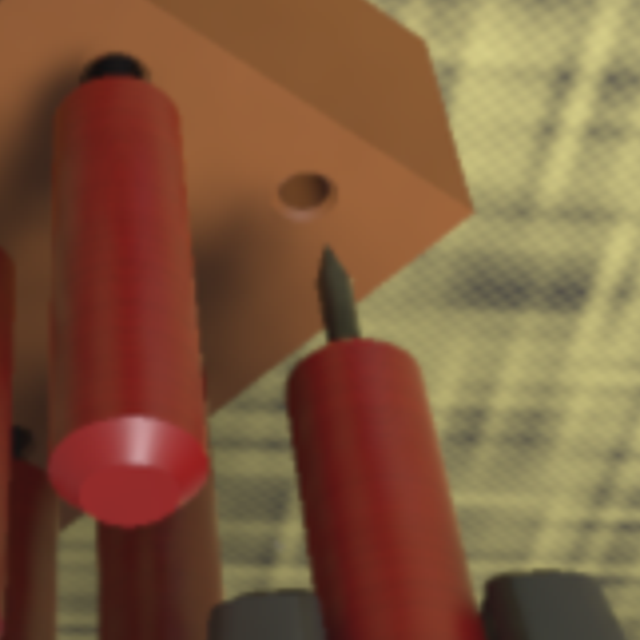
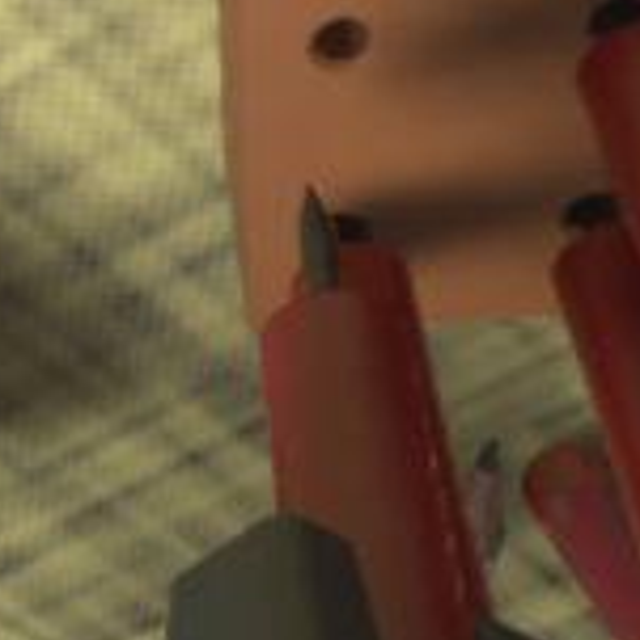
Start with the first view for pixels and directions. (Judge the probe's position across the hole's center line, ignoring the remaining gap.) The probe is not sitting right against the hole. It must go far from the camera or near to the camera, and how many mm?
Far from the camera, by 5.8 mm.

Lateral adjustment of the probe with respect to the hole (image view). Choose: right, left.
Left

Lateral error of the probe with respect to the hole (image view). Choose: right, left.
Right
